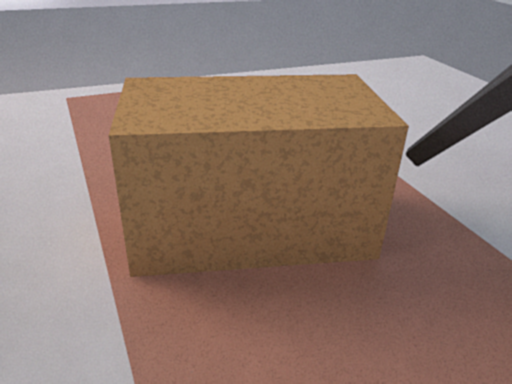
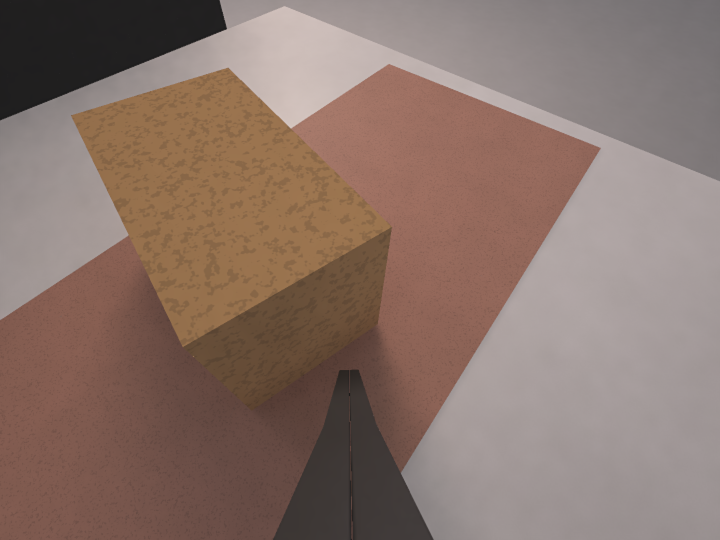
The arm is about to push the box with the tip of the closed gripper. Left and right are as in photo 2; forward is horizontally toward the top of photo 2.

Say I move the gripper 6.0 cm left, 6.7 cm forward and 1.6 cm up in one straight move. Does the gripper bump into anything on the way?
Yes
